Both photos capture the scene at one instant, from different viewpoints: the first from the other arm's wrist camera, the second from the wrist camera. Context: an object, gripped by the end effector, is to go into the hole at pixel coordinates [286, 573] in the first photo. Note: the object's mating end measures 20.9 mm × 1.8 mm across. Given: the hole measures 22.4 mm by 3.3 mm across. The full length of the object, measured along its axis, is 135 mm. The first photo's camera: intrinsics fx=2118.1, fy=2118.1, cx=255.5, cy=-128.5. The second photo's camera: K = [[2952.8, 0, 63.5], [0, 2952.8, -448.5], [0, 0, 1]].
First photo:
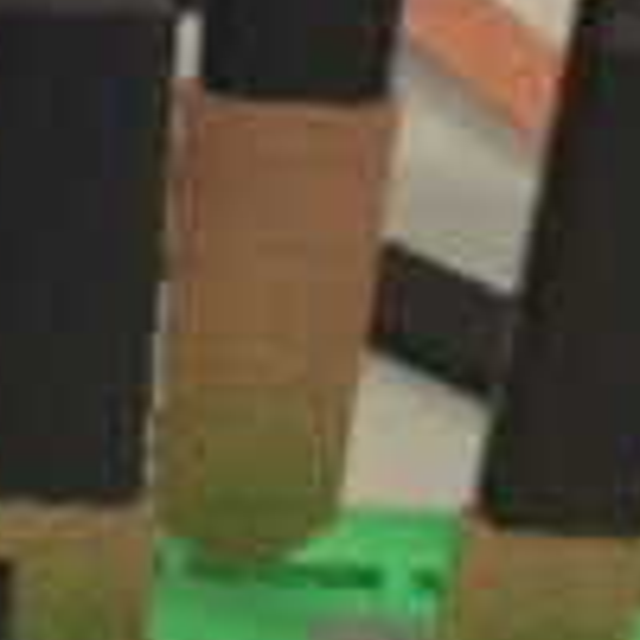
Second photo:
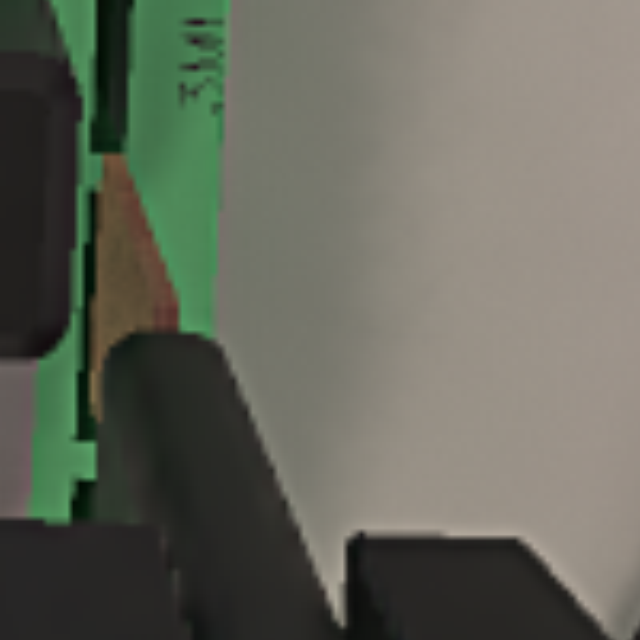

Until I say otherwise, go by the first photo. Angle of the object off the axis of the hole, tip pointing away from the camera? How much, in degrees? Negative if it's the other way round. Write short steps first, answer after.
If it were straight, the object would be seen about 37° from end-on
It's seen about 37° from end-on
Its tail end leans 37 - 37 = 0°
Final answer: 0
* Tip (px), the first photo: (237, 557)
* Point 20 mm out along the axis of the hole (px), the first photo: (302, 455)
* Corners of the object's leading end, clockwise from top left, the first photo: (199, 551), (275, 556), (275, 562), (199, 558)
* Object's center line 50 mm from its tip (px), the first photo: (274, 236)
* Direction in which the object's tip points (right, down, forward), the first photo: [-0.08, 0.82, 0.57]
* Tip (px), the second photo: (101, 256)
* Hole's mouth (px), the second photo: (99, 316)
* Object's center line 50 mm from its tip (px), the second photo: (139, 392)
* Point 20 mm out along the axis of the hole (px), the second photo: (112, 368)
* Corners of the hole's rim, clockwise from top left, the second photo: (87, 190), (123, 191), (111, 442), (74, 441)
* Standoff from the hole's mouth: 2.5 mm
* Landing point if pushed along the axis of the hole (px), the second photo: (99, 251)
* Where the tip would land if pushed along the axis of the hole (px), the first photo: (235, 571)
